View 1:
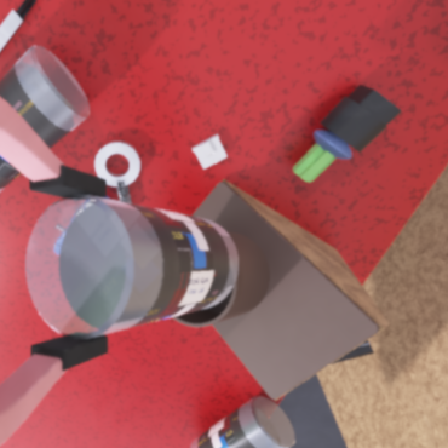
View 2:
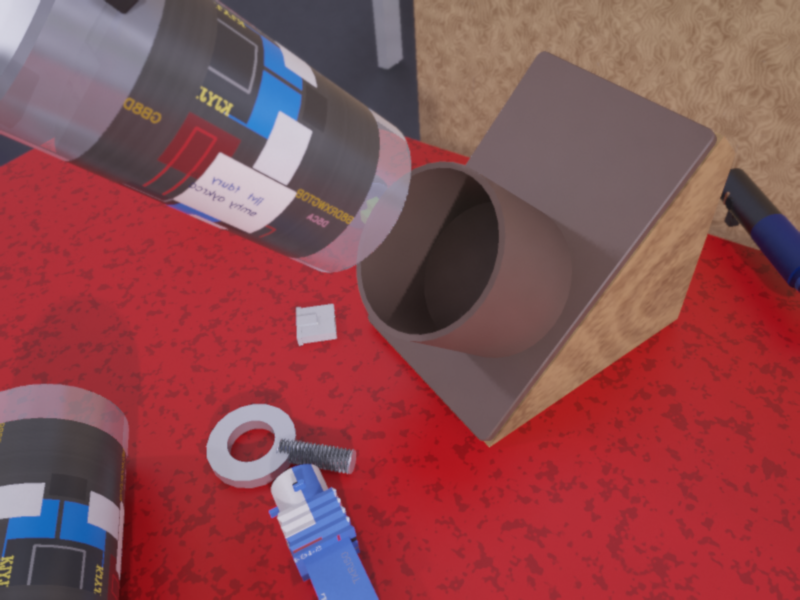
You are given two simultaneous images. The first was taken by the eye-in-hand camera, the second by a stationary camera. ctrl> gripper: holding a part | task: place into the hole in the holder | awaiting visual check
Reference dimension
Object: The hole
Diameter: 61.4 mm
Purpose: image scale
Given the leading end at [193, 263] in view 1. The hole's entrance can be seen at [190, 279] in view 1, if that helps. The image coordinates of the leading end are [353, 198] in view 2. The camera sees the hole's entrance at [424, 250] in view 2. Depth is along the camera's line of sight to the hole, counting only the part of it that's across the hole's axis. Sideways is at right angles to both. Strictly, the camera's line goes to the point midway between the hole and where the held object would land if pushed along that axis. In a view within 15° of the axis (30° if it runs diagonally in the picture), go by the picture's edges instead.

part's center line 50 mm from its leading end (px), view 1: [151, 264]
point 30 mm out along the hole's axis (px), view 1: [165, 283]
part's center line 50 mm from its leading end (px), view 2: [234, 131]
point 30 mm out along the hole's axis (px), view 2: [369, 228]
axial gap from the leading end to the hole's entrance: 23.1 mm
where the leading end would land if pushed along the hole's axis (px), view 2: [395, 216]
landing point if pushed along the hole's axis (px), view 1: [212, 261]
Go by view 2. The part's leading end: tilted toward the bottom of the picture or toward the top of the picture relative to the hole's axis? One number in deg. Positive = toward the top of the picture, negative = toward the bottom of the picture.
-5
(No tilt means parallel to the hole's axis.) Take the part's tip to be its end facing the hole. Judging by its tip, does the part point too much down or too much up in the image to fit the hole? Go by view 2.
down
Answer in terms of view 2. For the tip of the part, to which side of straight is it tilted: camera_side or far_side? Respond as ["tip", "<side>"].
["tip", "camera_side"]
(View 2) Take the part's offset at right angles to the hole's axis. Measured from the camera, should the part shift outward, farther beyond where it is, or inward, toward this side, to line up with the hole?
Inward
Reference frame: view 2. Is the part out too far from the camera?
Yes
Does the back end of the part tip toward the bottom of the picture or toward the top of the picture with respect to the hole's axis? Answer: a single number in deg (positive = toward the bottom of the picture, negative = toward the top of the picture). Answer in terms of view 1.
-2
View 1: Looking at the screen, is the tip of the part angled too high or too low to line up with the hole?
Too low
